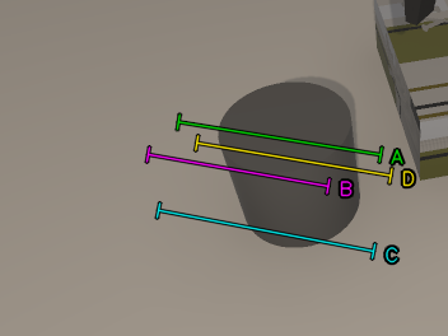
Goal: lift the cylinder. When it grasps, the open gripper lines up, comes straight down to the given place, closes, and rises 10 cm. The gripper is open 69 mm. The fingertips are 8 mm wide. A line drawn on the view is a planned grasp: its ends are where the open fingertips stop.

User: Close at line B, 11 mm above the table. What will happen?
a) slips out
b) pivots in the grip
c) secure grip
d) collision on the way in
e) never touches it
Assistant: d
